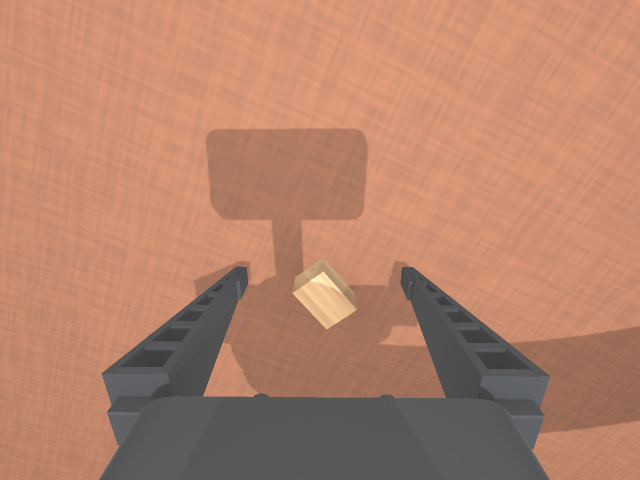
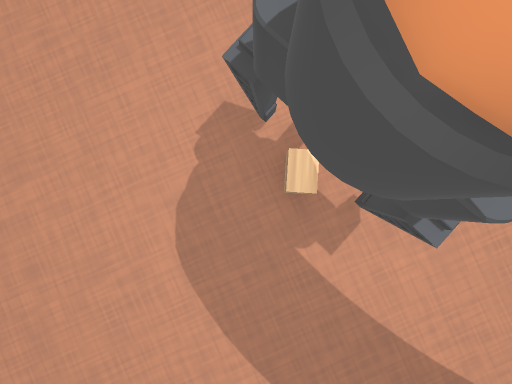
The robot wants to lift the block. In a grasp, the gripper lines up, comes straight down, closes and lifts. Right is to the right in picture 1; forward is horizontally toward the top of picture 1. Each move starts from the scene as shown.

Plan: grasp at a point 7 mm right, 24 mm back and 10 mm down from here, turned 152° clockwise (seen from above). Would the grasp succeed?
Yes

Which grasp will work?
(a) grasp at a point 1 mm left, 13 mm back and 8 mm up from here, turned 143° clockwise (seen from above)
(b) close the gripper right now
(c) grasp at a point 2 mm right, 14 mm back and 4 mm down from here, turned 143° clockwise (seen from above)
(c)

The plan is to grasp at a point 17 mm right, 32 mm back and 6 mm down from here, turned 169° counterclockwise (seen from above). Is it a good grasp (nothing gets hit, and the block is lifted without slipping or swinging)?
No

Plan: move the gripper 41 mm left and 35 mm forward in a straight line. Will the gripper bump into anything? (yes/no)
no

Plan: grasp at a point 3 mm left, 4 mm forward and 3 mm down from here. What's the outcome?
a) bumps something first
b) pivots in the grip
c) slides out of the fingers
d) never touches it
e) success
c

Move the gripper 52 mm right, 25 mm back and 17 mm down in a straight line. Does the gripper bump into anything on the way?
Yes.
